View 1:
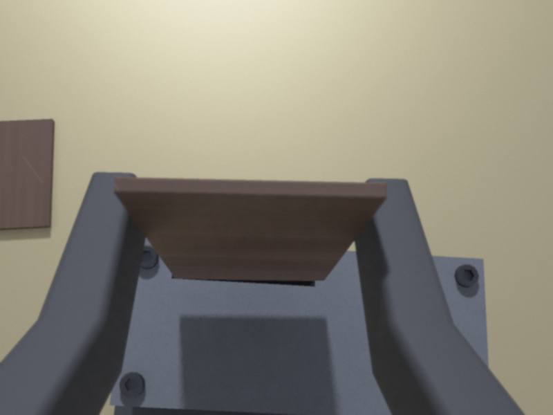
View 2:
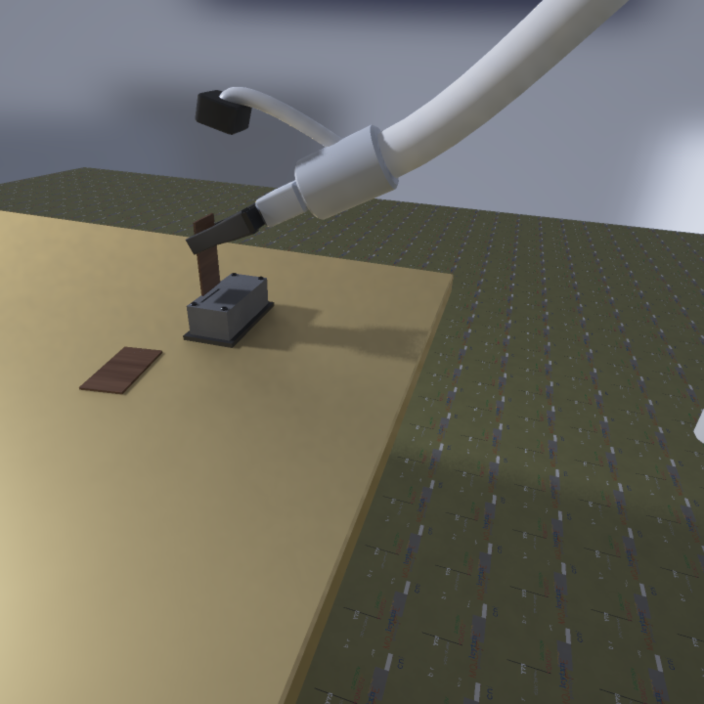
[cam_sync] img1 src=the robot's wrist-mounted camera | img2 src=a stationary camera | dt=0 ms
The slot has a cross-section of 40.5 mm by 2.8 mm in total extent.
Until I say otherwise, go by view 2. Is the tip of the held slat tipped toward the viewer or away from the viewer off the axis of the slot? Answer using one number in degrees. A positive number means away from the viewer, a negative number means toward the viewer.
0
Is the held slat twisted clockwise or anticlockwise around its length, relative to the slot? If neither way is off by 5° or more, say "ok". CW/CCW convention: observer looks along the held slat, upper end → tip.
ok
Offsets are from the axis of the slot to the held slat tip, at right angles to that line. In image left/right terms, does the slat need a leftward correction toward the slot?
Yes
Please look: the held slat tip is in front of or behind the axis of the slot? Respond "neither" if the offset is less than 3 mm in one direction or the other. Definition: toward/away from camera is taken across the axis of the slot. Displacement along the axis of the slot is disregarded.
neither
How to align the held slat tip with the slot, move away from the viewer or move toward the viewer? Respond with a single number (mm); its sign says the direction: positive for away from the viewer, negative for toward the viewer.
-1.3
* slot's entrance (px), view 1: (243, 277)
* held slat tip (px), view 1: (250, 275)
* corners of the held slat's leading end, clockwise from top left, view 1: (175, 270), (323, 272), (323, 281), (175, 279)
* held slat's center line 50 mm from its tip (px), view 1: (251, 231)
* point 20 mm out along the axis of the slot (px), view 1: (243, 264)
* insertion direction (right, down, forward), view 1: [-0.05, 0.28, 0.96]
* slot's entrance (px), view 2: (210, 295)
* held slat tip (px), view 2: (211, 289)
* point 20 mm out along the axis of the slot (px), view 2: (208, 278)
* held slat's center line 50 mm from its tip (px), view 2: (206, 243)
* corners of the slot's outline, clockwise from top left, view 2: (199, 302), (218, 288), (220, 288), (202, 302)
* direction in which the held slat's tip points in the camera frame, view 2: [-0.04, 0.87, 0.49]
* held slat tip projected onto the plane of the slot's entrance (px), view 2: (211, 294)
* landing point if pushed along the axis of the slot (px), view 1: (250, 279)
